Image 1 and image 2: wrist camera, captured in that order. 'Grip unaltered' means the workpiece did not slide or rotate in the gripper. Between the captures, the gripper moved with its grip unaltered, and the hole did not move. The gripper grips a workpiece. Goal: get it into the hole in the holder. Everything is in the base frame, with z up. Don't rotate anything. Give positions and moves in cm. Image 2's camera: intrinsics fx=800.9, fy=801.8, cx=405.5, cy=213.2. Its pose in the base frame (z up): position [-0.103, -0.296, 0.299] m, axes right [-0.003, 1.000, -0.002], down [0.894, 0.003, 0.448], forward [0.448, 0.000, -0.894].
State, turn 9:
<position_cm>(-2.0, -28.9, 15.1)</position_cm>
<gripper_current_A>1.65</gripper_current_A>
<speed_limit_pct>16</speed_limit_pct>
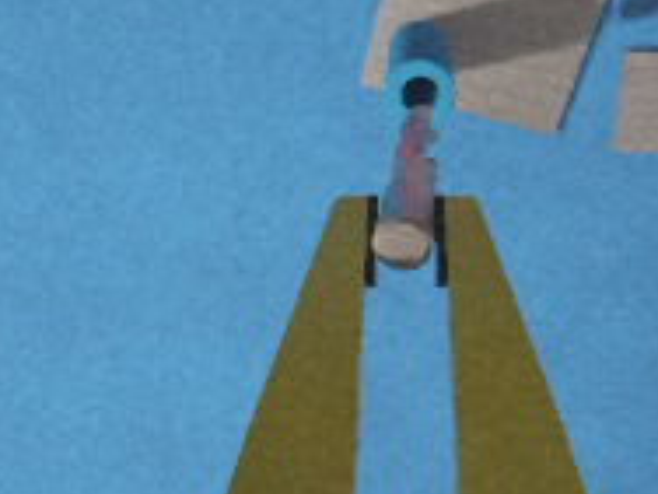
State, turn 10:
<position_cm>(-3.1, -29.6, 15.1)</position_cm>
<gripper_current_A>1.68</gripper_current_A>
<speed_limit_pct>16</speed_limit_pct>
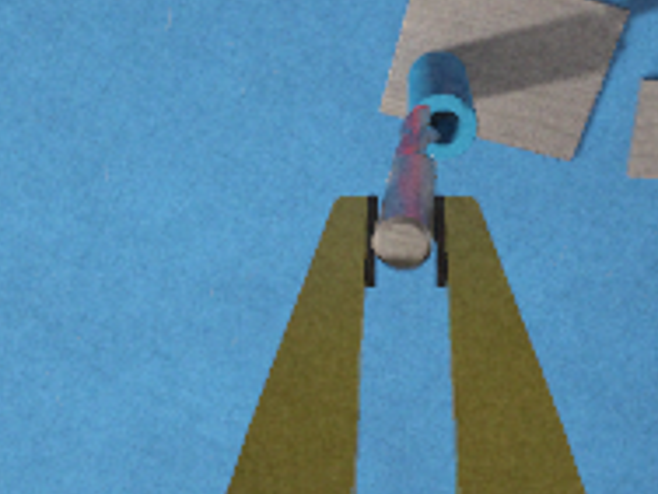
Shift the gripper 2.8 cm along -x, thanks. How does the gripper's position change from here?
(-2.8, 0.0, 0.0)
